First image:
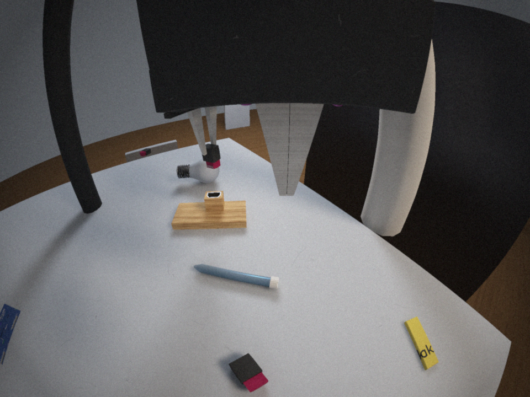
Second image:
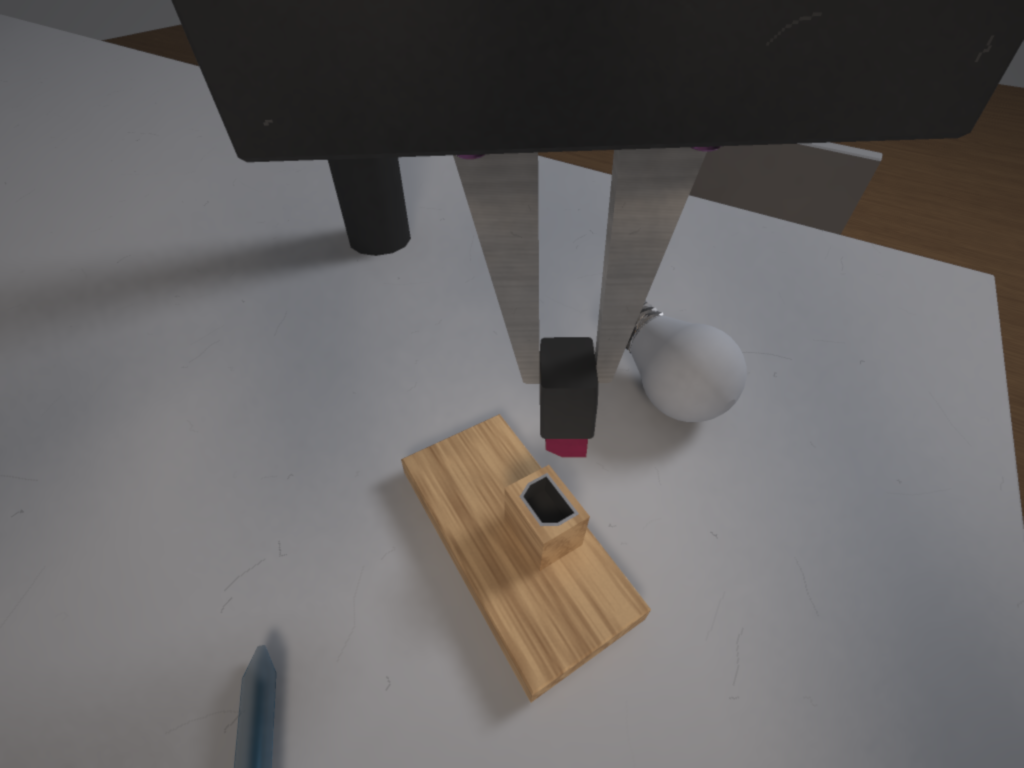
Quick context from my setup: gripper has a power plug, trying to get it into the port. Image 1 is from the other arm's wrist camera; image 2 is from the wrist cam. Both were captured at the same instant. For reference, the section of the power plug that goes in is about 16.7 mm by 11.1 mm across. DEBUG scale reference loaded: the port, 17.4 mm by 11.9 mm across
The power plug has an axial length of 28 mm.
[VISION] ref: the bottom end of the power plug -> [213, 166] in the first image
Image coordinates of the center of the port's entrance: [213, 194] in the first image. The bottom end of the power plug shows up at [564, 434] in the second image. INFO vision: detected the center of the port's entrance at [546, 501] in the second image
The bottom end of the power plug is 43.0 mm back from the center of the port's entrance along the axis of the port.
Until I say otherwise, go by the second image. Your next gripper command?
Tilt the power plug's top 4° to the right, pivoting on its tip. Roll it 33° anticlockwise, as seen from its top. Move the power plug 2.6 mm to the left and 2.6 mm further from the camera. Then push it straight in.
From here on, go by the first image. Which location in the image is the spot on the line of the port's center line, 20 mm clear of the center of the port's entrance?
[212, 182]
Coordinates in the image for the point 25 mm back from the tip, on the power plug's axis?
[210, 148]
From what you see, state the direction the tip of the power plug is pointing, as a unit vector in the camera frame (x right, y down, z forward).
[0.04, 0.81, 0.58]
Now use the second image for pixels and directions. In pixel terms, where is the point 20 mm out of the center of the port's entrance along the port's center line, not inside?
[550, 470]
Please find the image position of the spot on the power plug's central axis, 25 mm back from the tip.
[567, 371]
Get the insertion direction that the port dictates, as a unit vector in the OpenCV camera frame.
[-0.02, 0.69, 0.73]
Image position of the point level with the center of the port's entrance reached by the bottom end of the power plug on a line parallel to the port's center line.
[552, 509]
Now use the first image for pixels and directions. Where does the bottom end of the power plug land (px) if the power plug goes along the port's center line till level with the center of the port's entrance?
[216, 194]
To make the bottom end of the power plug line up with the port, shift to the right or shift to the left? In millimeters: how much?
Left, 3.7 mm
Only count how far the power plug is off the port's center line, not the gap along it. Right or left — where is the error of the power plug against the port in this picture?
Right
